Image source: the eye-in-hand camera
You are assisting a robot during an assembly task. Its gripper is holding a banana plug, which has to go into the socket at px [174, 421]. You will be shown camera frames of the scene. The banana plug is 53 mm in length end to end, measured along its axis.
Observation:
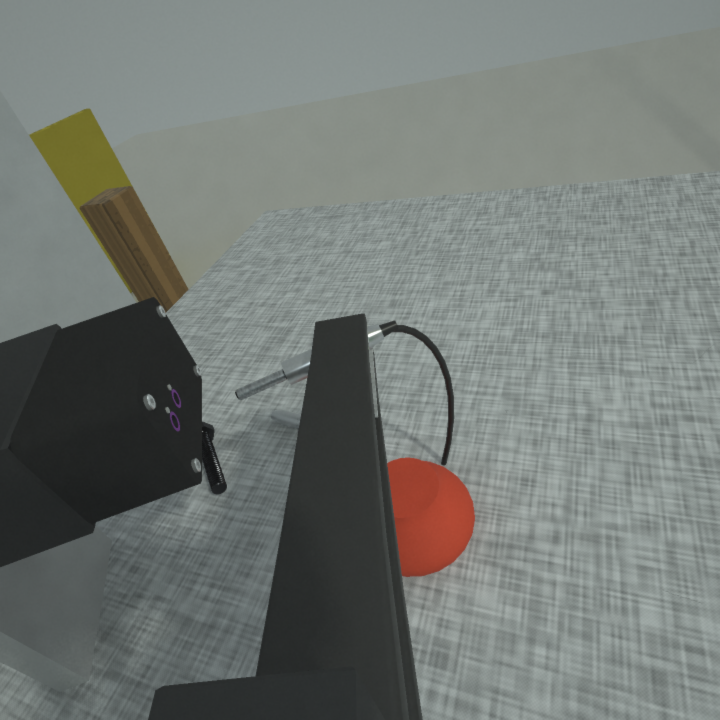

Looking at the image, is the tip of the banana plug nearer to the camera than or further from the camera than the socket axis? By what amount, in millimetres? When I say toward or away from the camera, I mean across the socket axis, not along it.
13.2 mm further
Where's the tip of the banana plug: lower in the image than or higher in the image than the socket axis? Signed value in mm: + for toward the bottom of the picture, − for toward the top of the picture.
-1.0
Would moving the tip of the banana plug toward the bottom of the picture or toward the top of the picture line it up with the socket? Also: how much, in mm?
1.0 mm down
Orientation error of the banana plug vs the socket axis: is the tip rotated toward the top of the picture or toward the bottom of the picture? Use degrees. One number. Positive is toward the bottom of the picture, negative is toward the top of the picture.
4.3
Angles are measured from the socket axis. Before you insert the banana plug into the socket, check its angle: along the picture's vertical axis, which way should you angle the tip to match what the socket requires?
Up
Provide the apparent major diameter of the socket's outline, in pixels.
14
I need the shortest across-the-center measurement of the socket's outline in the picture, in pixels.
5
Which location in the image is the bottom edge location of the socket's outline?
(177, 428)
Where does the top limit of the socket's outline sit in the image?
(172, 414)
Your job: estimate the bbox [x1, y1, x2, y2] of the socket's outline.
[171, 414, 178, 428]
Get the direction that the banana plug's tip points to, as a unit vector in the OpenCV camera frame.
[-0.91, 0.41, -0.06]
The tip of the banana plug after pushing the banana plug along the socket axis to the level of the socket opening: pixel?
(186, 413)
